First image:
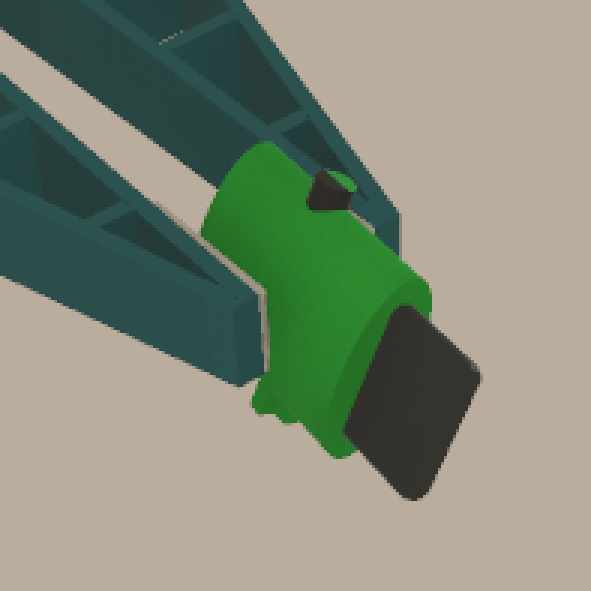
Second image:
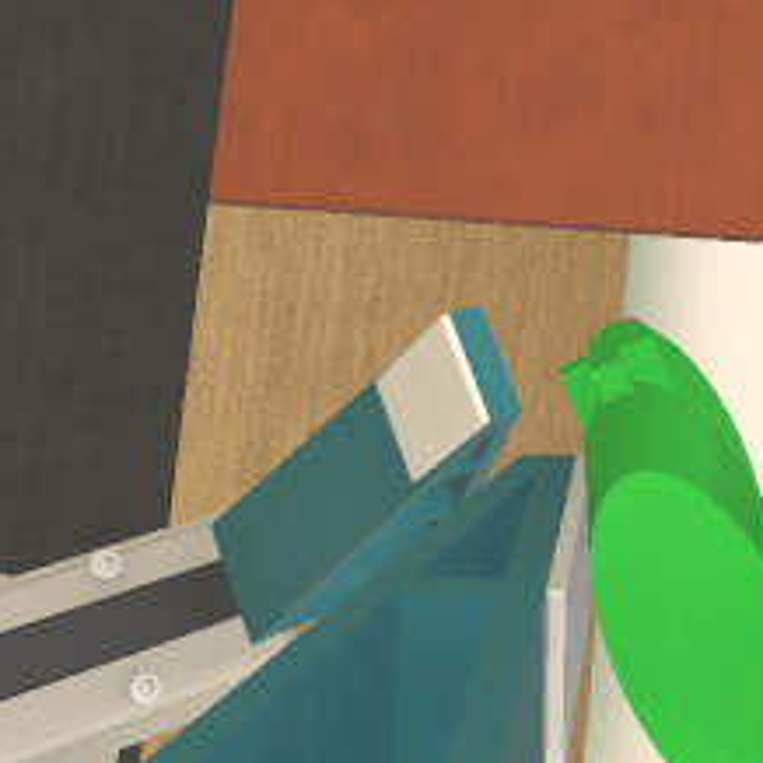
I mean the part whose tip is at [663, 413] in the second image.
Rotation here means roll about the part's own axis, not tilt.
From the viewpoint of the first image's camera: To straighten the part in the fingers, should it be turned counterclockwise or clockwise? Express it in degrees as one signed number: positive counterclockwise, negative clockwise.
25
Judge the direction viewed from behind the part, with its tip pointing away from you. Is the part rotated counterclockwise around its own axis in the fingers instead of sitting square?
yes
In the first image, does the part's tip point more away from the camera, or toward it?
toward
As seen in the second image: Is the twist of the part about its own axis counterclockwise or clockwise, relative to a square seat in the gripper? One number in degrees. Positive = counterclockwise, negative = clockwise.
25
